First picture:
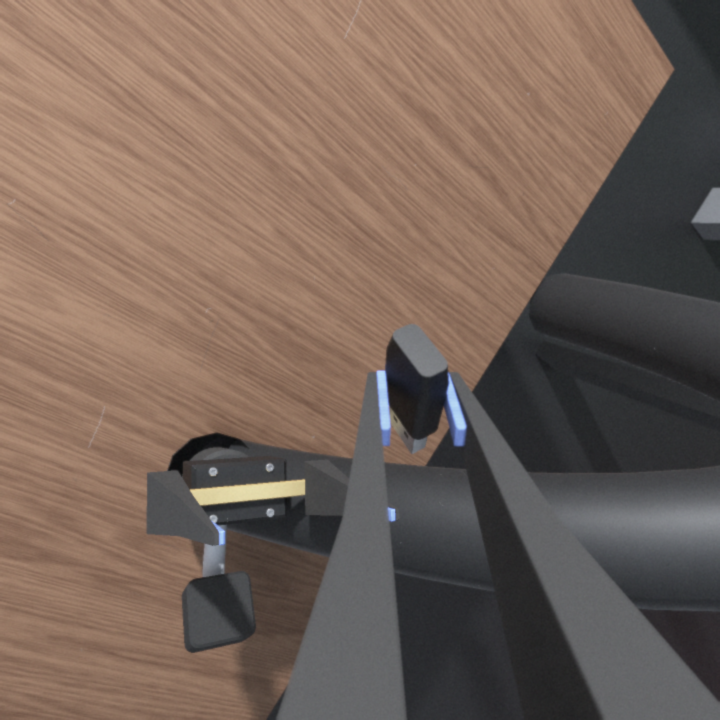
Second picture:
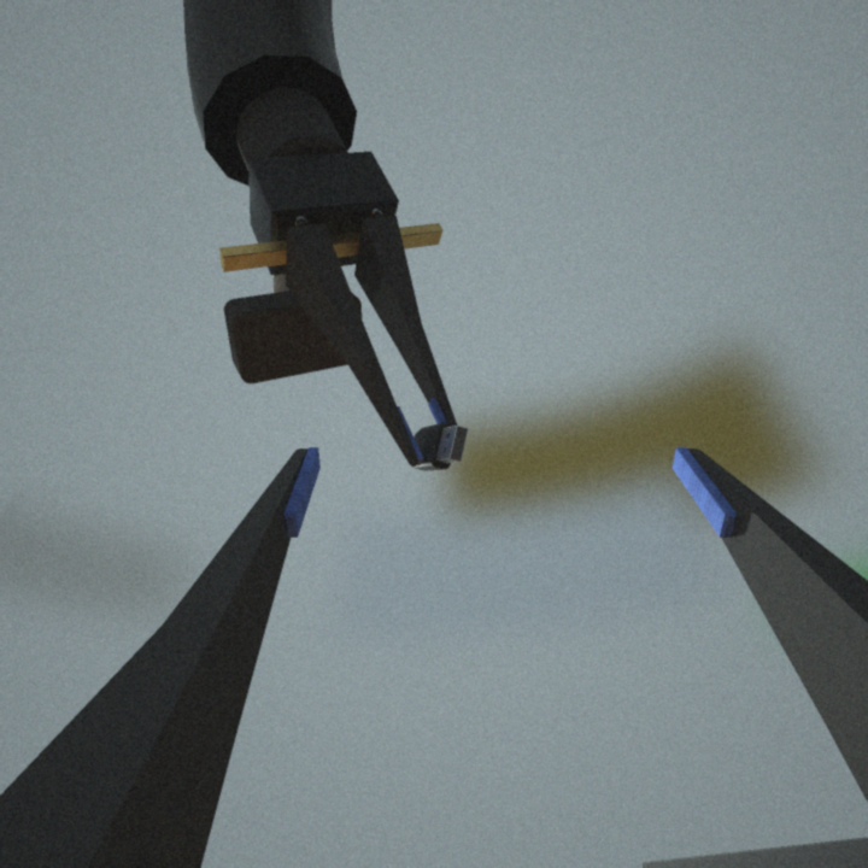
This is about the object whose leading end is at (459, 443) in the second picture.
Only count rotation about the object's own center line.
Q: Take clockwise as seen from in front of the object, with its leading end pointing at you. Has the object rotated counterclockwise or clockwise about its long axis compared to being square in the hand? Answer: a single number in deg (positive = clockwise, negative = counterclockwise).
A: 29
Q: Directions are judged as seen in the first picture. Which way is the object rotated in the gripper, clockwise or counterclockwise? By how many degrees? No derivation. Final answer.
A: 29° counterclockwise
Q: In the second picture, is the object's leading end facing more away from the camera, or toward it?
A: Toward
